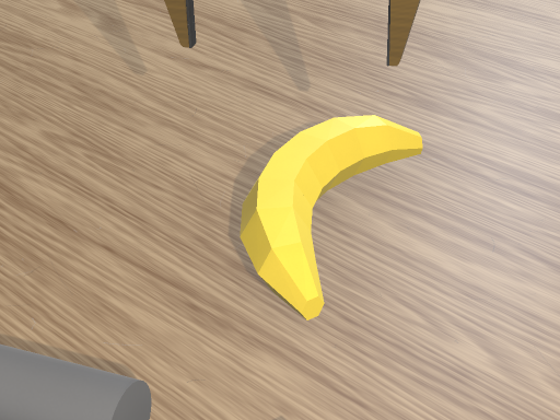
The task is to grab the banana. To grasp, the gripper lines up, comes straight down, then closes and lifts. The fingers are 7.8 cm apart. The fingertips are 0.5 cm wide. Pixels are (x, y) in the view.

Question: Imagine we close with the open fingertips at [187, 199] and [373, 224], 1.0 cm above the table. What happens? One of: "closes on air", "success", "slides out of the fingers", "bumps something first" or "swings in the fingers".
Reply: success
